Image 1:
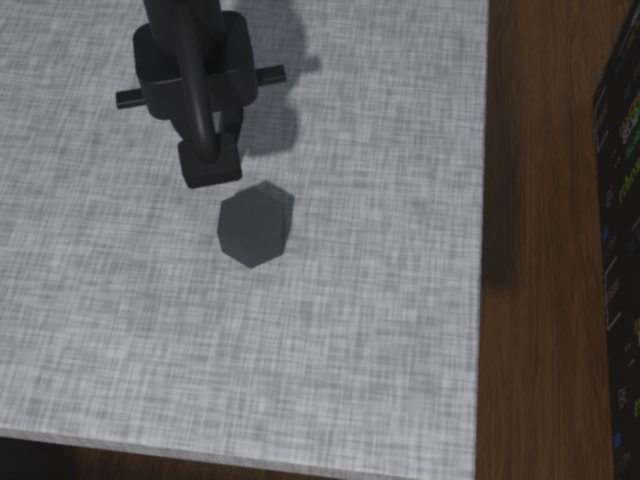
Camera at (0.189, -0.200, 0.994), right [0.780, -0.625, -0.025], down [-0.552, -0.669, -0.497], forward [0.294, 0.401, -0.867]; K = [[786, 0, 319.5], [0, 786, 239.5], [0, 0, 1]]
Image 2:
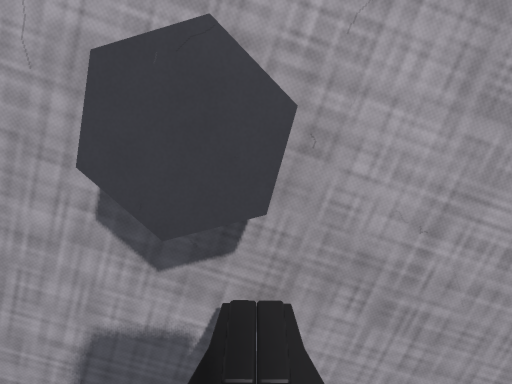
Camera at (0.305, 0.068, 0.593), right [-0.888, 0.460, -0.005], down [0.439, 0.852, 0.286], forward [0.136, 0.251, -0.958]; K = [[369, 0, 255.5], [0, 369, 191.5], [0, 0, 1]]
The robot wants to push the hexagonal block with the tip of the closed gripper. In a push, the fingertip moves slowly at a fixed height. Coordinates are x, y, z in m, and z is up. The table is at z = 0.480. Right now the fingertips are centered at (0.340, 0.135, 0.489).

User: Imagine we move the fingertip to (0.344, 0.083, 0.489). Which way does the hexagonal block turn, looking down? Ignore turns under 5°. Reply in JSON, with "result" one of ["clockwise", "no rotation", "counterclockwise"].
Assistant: {"result": "clockwise"}
